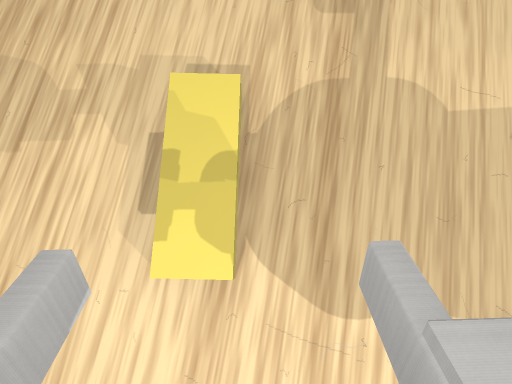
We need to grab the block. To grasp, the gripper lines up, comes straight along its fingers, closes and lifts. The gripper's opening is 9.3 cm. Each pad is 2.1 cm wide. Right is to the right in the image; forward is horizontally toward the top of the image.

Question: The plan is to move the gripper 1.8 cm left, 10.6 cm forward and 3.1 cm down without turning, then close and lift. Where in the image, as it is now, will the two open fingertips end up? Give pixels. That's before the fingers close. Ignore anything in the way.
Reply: (110, 57) and (289, 53)

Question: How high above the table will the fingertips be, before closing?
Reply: 3.6 cm

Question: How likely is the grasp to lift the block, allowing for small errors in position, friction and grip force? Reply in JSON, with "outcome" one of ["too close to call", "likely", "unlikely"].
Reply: {"outcome": "unlikely"}
